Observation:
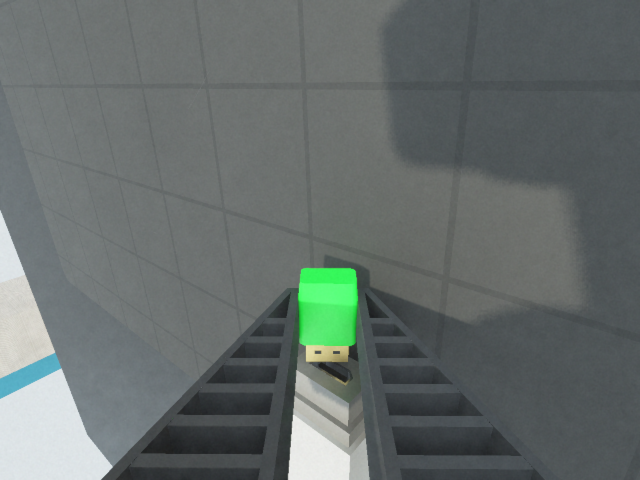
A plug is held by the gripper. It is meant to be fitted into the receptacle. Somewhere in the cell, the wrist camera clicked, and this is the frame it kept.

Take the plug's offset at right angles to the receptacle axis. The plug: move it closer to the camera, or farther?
Closer

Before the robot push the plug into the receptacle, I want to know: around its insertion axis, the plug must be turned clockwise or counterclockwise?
Clockwise

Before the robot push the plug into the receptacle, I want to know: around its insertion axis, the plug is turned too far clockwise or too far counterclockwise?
Too far counterclockwise

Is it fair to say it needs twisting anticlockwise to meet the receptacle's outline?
No

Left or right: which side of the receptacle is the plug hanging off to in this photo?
left

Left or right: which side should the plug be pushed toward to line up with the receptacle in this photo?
right
